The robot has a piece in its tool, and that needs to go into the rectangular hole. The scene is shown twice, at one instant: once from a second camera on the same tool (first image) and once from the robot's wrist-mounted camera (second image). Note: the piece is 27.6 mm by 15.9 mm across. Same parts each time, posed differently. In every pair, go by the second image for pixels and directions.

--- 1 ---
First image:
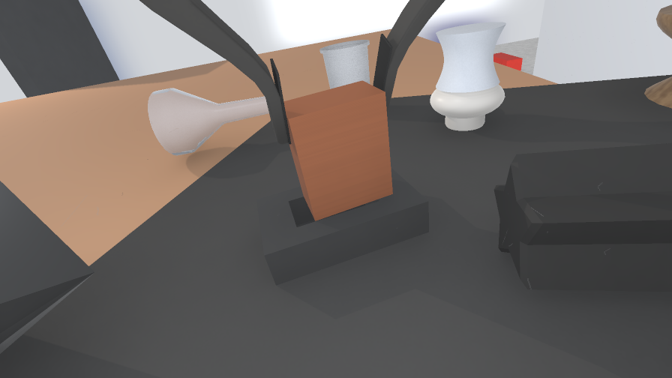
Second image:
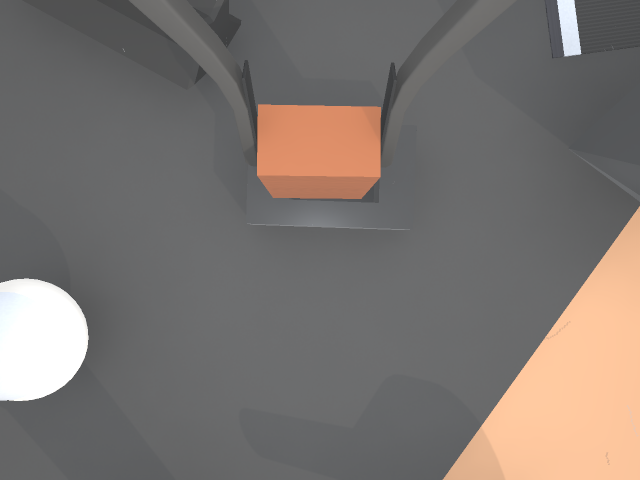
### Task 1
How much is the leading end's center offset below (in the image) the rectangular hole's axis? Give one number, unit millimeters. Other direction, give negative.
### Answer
-0.3
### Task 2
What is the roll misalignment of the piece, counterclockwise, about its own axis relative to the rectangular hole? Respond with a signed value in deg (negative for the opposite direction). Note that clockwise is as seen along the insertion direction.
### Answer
1.5

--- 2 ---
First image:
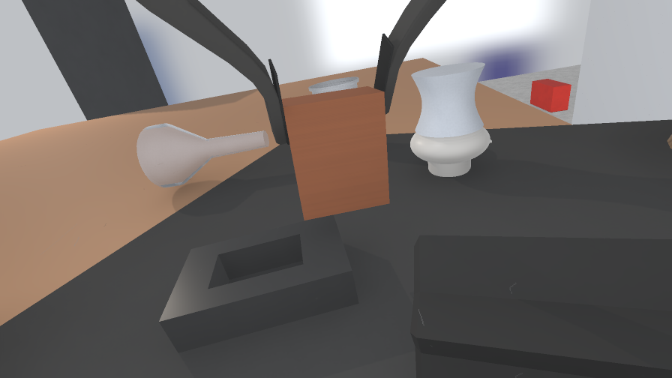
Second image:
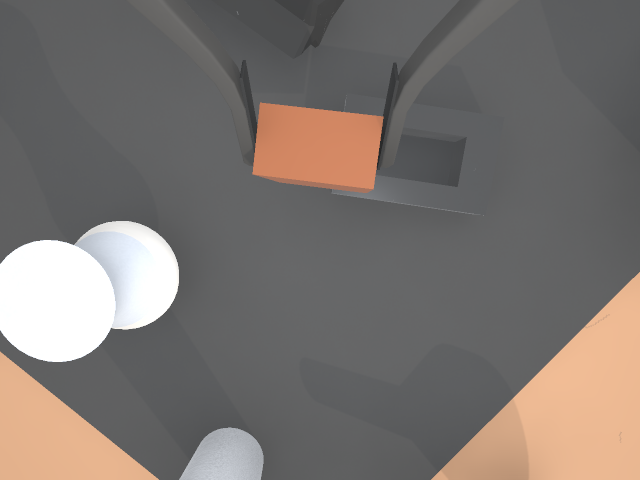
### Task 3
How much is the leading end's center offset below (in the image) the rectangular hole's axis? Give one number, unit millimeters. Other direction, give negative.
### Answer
3.0
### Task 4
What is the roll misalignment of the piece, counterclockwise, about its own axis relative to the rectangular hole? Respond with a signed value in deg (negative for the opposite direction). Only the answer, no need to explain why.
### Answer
1.2

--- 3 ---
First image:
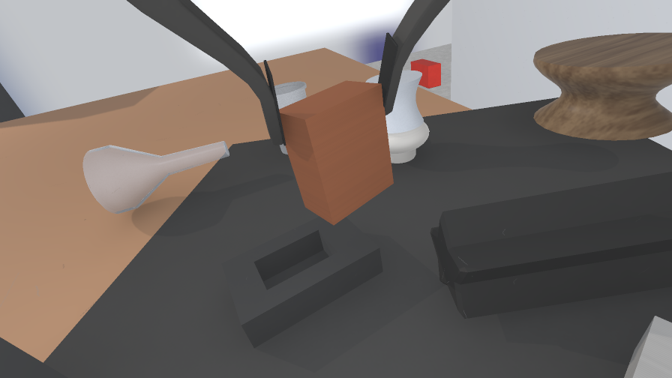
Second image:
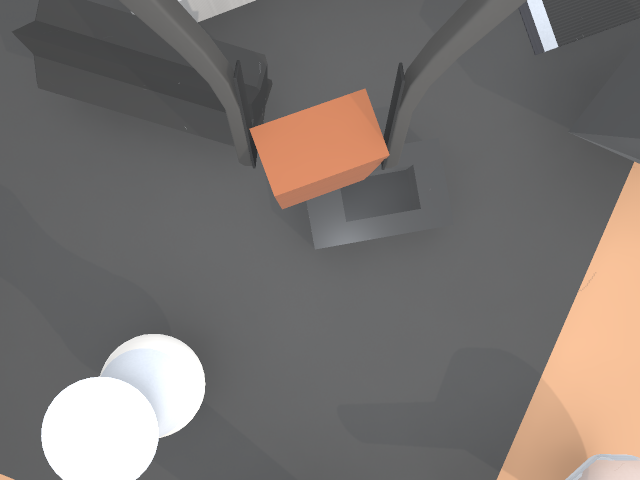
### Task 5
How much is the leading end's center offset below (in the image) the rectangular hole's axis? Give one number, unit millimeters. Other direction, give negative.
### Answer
-4.5
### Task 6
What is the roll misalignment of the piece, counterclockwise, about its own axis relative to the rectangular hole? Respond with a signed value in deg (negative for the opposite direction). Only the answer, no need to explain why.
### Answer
10.2

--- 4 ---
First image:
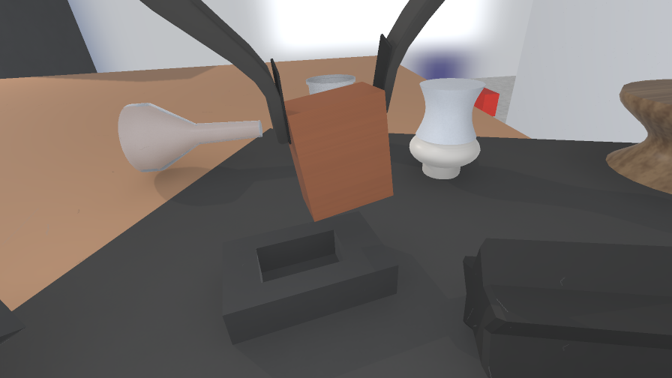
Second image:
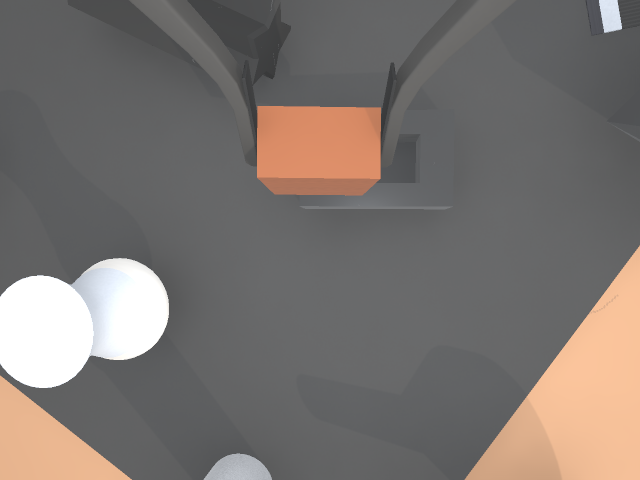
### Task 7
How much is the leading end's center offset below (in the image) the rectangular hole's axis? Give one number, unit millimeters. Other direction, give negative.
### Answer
5.9
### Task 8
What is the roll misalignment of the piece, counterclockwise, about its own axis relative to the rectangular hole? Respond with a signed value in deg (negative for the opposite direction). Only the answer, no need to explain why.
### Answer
0.1

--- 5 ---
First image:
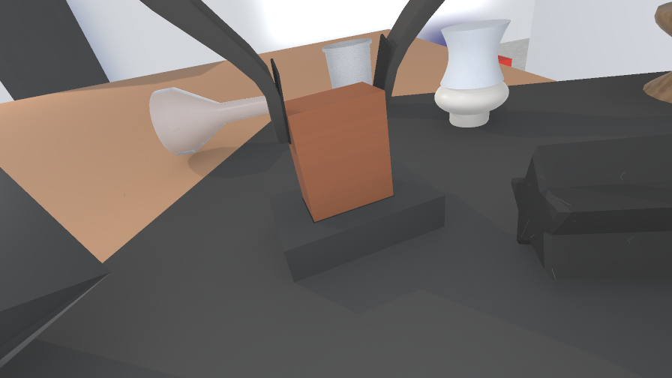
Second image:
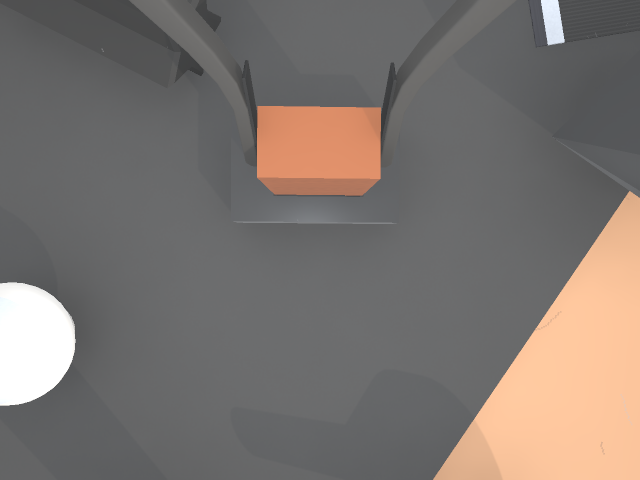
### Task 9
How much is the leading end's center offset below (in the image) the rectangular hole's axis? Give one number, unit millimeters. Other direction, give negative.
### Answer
0.0
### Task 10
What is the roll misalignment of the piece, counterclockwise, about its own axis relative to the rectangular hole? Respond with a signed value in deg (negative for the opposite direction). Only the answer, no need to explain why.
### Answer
0.0
